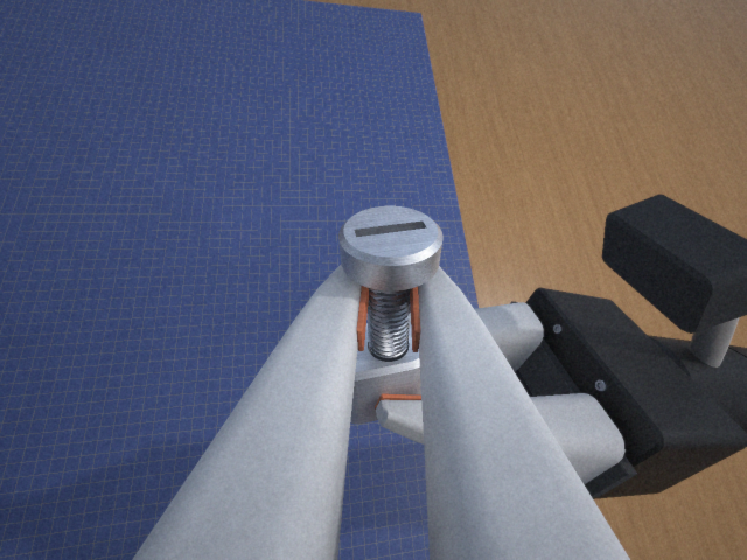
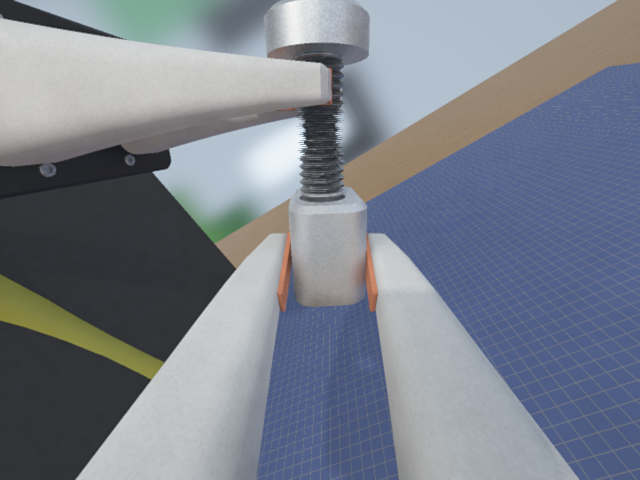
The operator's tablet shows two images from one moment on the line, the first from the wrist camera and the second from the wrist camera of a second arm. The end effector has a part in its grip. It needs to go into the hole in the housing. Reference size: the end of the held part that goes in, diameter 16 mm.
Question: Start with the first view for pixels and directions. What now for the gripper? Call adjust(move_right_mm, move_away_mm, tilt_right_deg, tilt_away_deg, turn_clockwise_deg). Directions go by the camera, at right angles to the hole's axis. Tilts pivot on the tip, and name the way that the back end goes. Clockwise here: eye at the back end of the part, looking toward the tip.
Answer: adjust(0.0, 0.0, 0, 0, 0)
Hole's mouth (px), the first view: (388, 344)
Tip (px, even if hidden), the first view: (388, 342)
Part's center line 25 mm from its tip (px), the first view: (389, 296)
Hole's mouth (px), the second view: (322, 196)
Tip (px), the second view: (322, 193)
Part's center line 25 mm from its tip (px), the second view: (319, 116)
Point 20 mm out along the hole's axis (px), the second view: (320, 137)
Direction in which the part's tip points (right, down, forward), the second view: [0.02, 0.94, 0.34]
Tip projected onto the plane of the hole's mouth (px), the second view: (322, 196)
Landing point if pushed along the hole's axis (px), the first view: (388, 344)
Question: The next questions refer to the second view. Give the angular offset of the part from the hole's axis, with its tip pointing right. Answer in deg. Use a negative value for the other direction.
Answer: 0
